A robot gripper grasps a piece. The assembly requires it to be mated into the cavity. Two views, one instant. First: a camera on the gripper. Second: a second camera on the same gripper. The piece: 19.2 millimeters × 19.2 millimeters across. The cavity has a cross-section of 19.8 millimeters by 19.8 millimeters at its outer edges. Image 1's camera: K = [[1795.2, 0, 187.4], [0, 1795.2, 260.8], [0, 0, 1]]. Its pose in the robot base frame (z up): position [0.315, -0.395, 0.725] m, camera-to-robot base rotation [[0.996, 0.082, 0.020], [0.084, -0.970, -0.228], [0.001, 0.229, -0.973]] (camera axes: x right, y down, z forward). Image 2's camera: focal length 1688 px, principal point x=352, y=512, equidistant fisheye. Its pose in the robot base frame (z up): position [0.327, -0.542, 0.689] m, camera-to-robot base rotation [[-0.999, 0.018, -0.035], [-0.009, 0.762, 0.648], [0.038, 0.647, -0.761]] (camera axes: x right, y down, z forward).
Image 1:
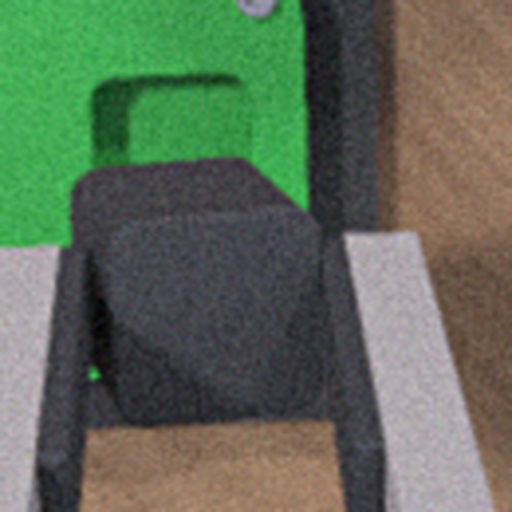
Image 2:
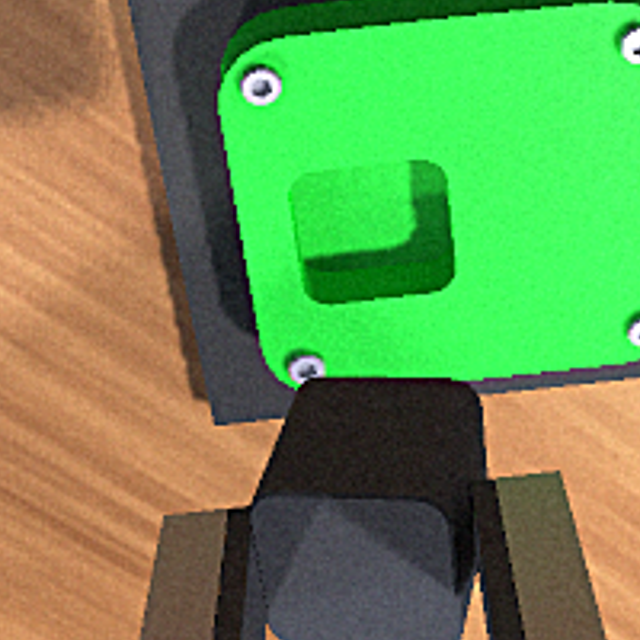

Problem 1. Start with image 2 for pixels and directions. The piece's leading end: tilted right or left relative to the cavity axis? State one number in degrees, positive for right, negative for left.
13
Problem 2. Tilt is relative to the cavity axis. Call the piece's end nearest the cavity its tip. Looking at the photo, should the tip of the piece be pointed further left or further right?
It should be pointed further left.
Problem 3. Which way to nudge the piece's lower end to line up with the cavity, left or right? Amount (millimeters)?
0.0 mm
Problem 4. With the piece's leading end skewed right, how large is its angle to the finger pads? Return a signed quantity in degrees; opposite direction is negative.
13
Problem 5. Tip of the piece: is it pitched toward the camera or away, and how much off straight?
Away, 4°
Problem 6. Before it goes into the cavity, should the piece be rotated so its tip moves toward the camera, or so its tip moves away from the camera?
It should be rotated so its tip moves toward the camera.
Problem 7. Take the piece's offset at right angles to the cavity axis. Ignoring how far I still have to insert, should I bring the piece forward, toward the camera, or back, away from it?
I should bring it back.
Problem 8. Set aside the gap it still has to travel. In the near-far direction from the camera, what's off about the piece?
It's too near the camera.
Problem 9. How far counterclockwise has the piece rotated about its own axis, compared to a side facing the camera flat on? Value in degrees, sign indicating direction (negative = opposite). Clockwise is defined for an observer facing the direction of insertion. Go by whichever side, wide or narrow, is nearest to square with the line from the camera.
19
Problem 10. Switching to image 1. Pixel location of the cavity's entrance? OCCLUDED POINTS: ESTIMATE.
x=171, y=154
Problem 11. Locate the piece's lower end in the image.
x=168, y=255
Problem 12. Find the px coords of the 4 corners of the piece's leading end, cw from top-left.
x=66, y=168, x=260, y=151, x=264, y=337, x=76, y=358
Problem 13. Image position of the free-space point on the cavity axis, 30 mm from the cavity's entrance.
x=169, y=202
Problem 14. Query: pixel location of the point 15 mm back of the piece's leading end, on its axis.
x=204, y=302
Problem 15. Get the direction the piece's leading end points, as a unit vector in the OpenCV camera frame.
[-0.23, -0.28, 0.93]
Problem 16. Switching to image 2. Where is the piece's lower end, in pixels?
x=394, y=453
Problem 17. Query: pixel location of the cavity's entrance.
x=373, y=233
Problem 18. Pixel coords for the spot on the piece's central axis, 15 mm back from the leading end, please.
x=366, y=543
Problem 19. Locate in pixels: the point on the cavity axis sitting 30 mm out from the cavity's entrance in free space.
x=386, y=372
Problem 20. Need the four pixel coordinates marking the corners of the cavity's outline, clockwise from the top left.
x=284, y=175, x=445, y=156, x=458, y=290, x=305, y=308
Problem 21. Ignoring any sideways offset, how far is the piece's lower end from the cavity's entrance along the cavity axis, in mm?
46.8 mm
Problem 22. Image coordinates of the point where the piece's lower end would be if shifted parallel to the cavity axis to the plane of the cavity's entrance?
x=372, y=221
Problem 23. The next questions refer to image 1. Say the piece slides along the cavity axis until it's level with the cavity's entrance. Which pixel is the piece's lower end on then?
x=171, y=169
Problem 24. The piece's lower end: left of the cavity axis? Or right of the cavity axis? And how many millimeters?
0.0 mm
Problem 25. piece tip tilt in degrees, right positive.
-13
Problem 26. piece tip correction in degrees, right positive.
13
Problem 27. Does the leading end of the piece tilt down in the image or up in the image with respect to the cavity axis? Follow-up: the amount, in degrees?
4° up
